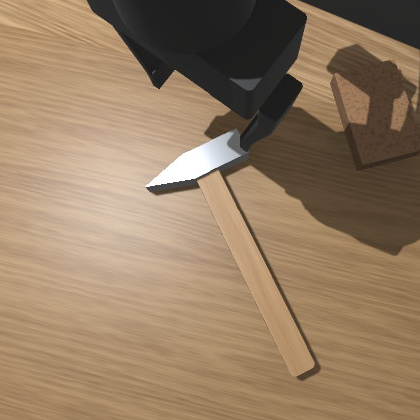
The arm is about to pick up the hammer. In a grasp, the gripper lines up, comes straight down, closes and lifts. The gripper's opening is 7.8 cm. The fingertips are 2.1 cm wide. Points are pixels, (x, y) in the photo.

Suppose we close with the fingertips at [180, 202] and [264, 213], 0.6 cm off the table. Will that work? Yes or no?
Yes
